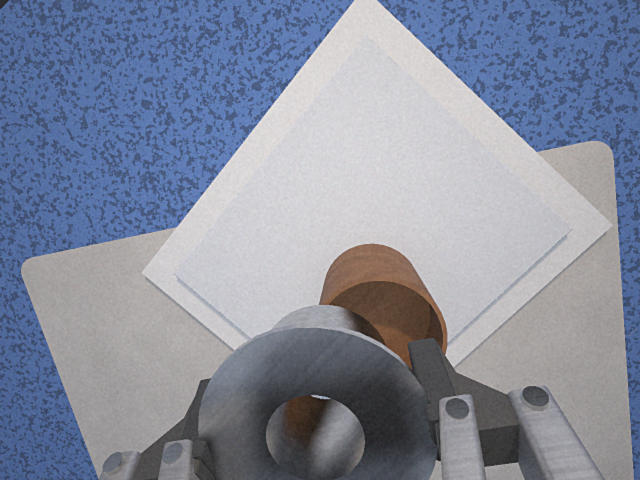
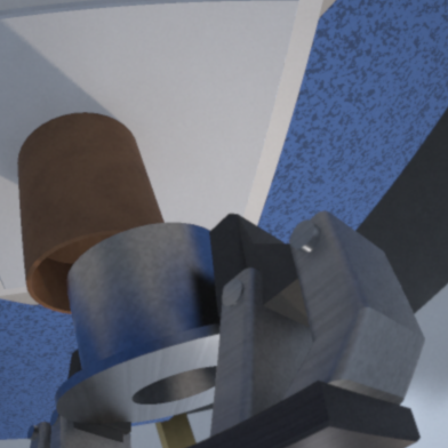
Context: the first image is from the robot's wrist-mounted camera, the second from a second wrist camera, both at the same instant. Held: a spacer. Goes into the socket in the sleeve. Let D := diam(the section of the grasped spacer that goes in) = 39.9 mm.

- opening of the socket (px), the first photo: (379, 340)
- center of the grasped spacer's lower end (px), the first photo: (324, 366)
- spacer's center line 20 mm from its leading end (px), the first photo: (318, 409)
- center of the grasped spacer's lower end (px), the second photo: (147, 274)
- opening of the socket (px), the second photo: (102, 278)
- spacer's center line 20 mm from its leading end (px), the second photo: (169, 346)
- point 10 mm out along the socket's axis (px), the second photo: (110, 308)
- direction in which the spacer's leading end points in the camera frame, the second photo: [-0.27, -0.65, 0.71]
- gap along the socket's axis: 9.9 mm
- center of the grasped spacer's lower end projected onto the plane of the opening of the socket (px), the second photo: (137, 242)
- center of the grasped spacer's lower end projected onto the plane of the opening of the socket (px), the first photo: (326, 350)
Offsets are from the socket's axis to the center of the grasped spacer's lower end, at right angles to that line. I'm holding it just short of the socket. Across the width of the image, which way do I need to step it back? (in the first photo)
To the right.
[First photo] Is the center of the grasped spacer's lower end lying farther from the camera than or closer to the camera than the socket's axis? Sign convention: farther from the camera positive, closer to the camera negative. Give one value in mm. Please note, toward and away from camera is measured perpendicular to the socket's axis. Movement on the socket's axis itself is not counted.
+3.9
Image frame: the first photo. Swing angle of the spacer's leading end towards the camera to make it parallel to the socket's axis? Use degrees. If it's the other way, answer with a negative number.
0
